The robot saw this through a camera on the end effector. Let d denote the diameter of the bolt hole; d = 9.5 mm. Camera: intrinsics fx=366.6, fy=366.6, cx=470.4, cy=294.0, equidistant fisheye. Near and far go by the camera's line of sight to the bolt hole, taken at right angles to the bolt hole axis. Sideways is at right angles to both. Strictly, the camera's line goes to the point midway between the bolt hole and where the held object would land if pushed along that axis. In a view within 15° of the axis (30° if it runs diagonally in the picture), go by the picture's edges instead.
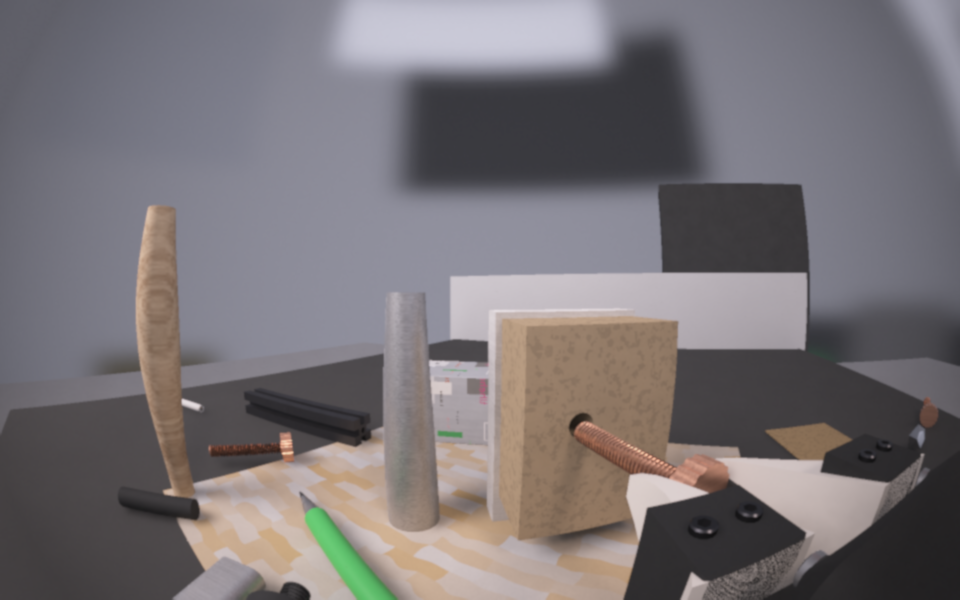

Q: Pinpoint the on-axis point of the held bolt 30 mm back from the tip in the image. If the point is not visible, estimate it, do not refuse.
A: (639, 464)

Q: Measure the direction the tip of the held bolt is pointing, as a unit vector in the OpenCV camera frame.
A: [-0.28, 0.00, 0.96]

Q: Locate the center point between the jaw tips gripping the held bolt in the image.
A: (673, 476)

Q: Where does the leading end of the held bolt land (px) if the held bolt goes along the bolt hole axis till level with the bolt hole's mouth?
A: (582, 430)

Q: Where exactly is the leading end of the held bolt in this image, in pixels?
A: (583, 431)

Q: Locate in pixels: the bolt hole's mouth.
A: (581, 425)

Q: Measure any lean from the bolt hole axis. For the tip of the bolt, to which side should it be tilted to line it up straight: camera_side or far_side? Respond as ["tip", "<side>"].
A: ["tip", "far_side"]

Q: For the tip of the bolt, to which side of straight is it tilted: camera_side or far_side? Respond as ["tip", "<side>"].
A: ["tip", "camera_side"]

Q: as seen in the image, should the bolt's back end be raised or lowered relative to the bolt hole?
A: it should be lowered.

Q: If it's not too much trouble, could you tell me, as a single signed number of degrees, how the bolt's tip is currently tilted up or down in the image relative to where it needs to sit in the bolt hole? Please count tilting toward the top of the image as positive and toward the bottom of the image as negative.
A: -6°

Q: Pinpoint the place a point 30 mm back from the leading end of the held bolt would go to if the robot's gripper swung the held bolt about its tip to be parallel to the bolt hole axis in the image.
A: (626, 467)

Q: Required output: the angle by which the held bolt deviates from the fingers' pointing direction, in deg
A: 17°

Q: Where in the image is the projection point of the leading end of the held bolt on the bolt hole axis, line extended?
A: (582, 426)

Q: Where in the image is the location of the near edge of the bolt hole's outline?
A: (572, 418)

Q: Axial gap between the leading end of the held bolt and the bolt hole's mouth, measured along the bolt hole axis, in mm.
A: 0.9 mm

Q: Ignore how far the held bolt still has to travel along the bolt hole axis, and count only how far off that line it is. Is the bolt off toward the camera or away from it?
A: away

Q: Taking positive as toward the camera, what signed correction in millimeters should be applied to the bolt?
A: +1.8 mm

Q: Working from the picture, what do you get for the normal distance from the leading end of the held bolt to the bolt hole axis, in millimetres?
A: 2.2 mm
